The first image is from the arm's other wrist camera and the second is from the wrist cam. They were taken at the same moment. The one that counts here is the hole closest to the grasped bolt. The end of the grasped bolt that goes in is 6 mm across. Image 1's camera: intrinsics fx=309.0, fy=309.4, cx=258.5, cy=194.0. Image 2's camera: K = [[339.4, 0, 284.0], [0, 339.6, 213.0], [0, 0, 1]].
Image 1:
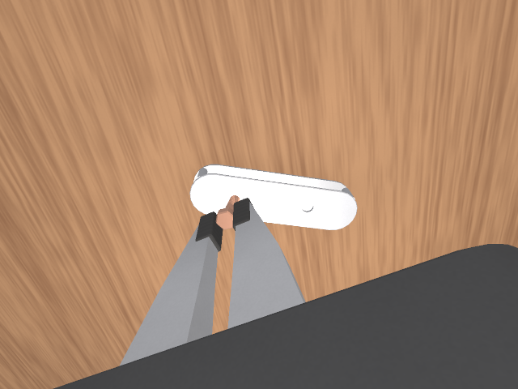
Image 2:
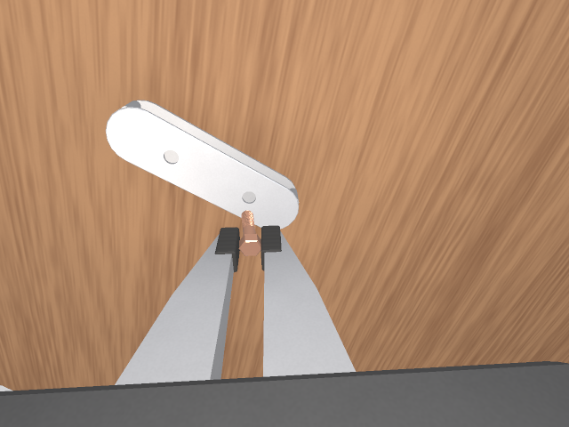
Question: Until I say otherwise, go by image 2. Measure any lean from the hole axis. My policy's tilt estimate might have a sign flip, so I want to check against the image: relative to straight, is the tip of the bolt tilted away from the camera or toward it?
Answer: The tip is tilted toward the camera.
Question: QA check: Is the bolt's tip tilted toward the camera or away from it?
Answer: The tip is tilted 6° toward the camera.
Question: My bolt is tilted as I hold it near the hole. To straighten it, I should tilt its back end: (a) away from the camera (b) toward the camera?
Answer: b
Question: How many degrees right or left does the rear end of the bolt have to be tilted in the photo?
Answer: 7° left.
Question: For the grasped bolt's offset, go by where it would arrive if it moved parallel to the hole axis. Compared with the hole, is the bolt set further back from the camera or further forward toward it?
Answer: Further back
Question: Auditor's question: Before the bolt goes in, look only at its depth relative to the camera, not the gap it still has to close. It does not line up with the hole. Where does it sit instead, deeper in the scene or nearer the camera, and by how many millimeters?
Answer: Deeper in the scene, 4.4 mm
